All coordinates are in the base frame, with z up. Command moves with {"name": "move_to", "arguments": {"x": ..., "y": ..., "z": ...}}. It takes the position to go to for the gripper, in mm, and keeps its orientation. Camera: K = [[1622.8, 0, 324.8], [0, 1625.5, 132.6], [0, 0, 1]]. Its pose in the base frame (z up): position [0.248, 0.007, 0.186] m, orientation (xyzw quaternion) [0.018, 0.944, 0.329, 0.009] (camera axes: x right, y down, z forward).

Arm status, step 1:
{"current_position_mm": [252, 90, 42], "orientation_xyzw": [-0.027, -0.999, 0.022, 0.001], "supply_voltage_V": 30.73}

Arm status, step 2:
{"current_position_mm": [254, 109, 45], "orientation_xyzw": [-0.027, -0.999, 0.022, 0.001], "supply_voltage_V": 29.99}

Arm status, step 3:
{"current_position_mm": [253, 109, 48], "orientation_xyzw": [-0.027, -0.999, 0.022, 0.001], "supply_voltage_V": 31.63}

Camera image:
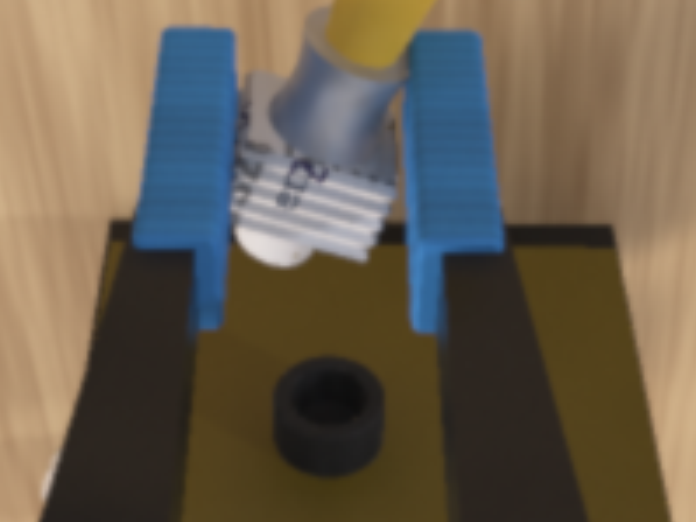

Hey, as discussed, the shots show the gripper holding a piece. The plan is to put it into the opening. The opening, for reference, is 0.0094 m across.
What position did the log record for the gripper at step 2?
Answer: [254, 109, 45]
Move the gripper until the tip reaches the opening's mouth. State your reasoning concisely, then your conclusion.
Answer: Now at [253, 109, 48]
Move by [-5, 30, -4]
x: 253 - 5 = 248
y: 109 + 30 = 139
z: 48 - 4 = 44
Final answer: {"name": "move_to", "arguments": {"x": 248, "y": 139, "z": 44}}
